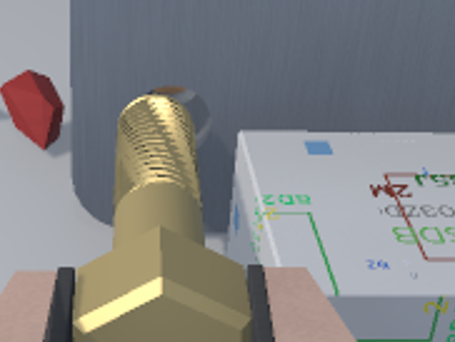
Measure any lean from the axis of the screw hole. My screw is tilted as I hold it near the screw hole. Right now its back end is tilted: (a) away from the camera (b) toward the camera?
b

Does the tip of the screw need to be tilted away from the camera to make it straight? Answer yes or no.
no

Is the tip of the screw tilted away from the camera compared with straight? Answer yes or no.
yes

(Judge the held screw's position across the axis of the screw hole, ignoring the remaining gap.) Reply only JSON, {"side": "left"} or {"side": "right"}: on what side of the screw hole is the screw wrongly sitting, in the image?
{"side": "left"}

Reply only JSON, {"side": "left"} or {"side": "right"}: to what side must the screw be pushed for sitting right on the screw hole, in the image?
{"side": "right"}
